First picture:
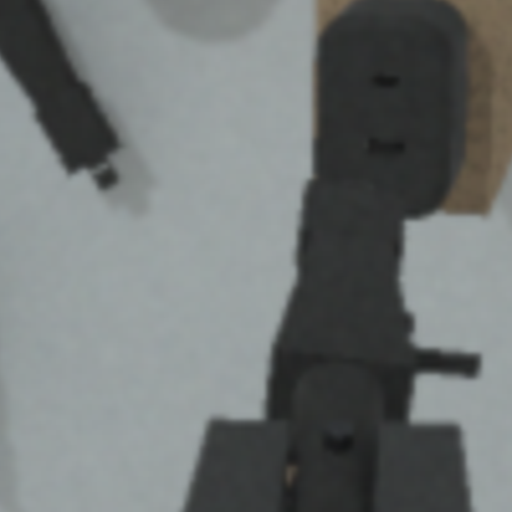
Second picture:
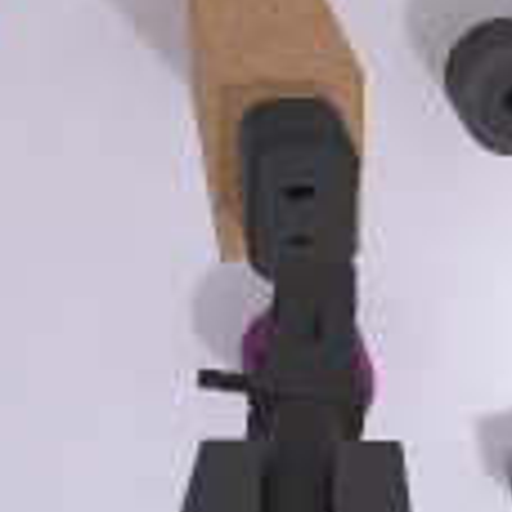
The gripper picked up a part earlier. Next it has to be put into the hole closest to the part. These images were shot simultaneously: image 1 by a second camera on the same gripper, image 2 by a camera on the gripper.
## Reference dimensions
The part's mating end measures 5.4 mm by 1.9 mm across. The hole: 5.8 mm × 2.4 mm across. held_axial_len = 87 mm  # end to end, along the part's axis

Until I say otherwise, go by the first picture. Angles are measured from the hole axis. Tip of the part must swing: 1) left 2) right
2
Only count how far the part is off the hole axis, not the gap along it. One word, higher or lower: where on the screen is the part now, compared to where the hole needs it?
higher
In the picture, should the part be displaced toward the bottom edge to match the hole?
Yes
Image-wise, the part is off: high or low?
High
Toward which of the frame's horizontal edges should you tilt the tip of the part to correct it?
Toward the bottom edge
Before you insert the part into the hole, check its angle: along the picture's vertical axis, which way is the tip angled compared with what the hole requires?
Up
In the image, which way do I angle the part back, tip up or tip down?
Tip down
